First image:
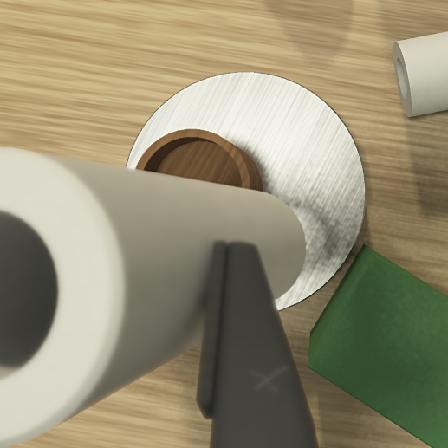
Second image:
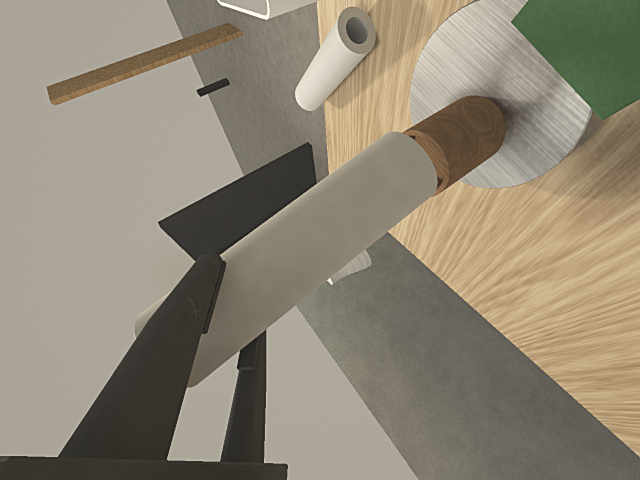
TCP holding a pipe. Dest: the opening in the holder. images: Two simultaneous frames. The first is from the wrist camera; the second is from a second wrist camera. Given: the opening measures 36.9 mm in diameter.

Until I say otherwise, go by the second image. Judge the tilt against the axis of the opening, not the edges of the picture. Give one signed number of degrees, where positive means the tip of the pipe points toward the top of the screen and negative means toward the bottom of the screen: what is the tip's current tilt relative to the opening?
4
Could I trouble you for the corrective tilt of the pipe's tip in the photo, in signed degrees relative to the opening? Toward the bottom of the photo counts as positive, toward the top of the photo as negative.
+4°
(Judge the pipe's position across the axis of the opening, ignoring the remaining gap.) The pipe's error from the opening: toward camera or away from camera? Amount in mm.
Toward camera, 31.3 mm.
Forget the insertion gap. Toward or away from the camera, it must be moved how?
Away from the camera
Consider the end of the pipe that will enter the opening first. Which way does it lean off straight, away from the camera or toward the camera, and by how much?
Toward the camera, 7°
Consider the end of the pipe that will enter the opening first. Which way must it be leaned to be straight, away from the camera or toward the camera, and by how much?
Away from the camera, 7°
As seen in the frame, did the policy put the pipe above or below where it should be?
Above
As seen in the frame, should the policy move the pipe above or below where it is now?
Below
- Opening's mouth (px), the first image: (190, 187)
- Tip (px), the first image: (249, 247)
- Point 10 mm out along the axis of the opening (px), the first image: (184, 187)
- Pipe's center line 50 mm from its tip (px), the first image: (193, 257)
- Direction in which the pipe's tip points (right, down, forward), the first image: [0.16, 0.13, 0.98]
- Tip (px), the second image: (405, 167)
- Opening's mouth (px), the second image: (417, 165)
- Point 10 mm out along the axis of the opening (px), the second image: (405, 173)
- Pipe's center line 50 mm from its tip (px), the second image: (318, 234)
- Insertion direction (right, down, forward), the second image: [0.80, -0.53, 0.26]
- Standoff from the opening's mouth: 32.4 mm
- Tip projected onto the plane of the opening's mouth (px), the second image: (453, 136)
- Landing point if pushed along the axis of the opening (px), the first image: (260, 241)
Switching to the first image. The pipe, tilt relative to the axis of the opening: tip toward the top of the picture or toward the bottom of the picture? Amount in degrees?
Down, 1 deg
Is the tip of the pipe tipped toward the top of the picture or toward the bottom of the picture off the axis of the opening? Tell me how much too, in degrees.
Down, 1 deg
